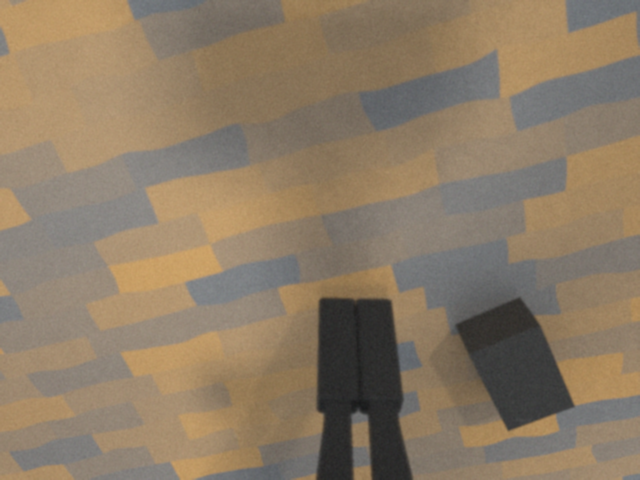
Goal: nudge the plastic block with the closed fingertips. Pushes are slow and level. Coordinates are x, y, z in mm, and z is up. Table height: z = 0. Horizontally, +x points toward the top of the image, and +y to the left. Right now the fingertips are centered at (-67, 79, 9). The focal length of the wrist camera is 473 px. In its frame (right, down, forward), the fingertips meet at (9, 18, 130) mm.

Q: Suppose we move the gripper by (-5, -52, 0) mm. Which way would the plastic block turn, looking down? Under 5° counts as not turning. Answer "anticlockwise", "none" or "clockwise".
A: clockwise

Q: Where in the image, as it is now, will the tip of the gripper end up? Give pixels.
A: (540, 323)

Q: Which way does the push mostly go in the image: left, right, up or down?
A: right

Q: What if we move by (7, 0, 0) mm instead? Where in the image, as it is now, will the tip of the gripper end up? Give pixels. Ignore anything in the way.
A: (354, 283)

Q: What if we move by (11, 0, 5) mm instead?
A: (357, 279)

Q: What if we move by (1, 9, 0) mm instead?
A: (320, 304)
